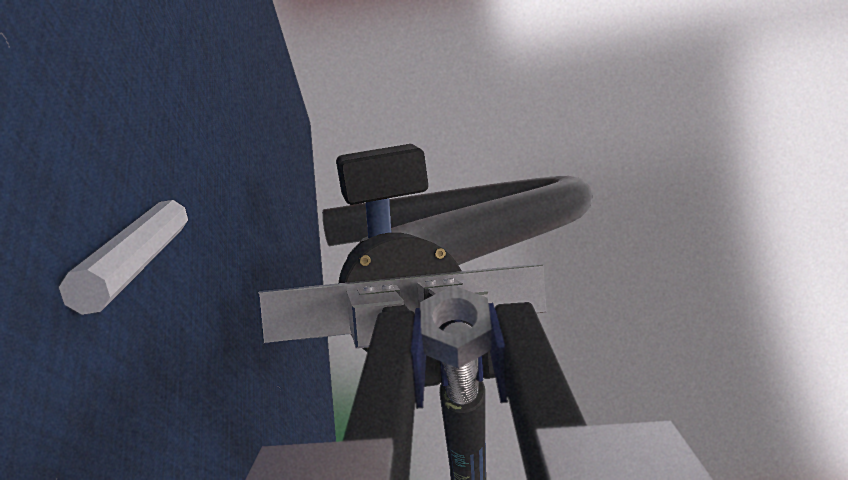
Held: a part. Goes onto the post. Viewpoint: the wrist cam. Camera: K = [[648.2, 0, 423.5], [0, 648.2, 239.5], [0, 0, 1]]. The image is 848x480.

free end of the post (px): x=458, y=337
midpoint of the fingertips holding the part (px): x=456, y=329
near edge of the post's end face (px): x=459, y=353
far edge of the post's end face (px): x=457, y=321
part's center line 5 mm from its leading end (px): x=455, y=324
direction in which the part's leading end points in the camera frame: [0.07, 0.70, 0.71]
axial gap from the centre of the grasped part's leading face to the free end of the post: 12 mm
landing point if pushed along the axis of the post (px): x=458, y=359
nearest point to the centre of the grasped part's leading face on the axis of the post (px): x=456, y=314
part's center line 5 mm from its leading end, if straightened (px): x=455, y=326
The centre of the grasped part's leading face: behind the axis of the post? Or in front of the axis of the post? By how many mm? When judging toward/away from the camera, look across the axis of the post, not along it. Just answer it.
in front, 6 mm
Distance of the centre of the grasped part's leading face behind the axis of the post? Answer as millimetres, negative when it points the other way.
-6
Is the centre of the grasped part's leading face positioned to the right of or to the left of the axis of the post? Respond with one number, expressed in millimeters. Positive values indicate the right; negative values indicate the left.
-1
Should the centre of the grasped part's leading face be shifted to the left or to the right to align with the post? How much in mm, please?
right, 1 mm
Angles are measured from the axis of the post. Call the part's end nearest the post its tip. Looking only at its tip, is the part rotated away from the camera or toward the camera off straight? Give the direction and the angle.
Toward the camera, 7°
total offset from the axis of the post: 6 mm
